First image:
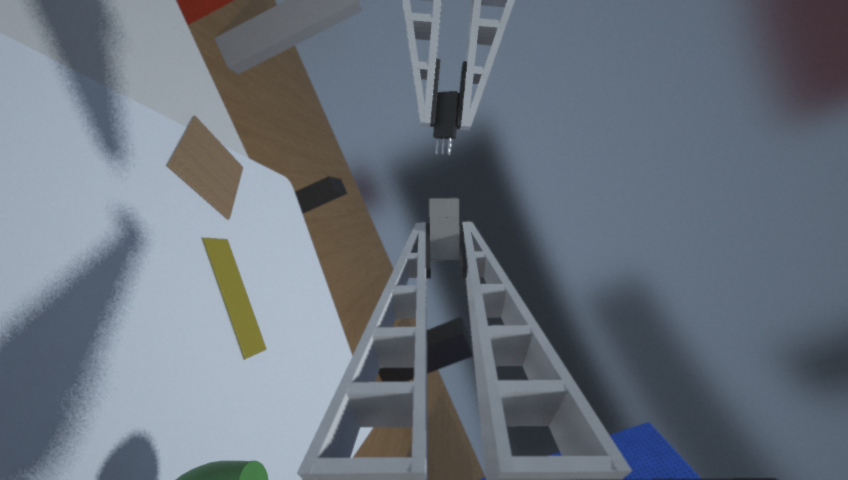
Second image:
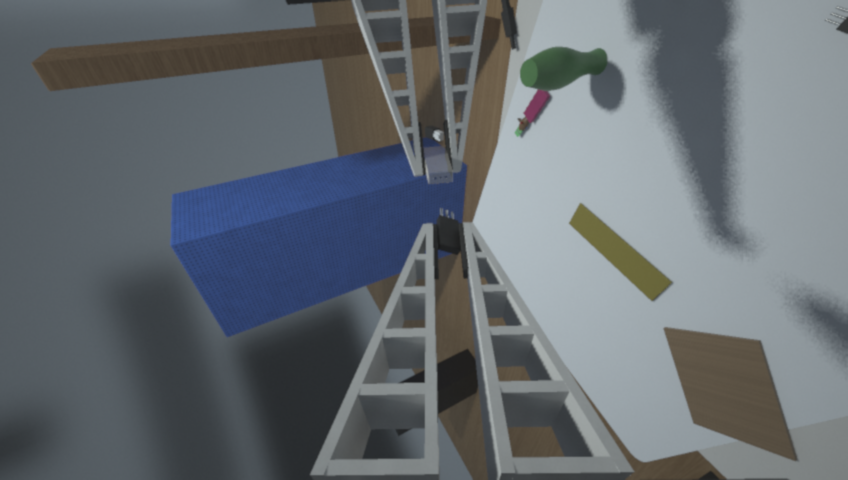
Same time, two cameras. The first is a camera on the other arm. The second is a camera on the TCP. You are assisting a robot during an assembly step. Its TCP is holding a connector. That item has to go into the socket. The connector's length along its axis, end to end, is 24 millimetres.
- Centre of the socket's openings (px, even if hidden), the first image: (443, 198)
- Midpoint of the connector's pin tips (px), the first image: (442, 154)
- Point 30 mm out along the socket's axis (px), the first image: (442, 121)
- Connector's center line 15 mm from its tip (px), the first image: (446, 116)
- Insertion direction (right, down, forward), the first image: [0.02, 1.00, 0.06]
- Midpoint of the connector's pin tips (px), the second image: (446, 210)
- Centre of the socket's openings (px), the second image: (440, 177)
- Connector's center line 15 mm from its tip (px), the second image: (448, 233)
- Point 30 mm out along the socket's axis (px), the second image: (451, 218)
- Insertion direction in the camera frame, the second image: [-0.11, -0.67, 0.73]
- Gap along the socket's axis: 18.3 mm
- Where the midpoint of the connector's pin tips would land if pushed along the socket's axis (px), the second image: (440, 186)
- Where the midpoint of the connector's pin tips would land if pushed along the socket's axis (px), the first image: (443, 199)

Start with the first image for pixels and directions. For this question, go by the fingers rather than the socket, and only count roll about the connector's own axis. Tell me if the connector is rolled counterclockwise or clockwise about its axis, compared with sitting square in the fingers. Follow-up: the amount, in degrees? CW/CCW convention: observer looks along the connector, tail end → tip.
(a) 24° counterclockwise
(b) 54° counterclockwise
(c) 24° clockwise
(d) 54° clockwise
c

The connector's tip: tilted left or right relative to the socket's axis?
Left

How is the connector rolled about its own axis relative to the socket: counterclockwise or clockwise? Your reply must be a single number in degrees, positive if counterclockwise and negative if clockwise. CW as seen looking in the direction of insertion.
-24

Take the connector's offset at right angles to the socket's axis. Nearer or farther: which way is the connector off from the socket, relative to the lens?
Farther

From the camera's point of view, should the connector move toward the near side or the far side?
Toward the near side.
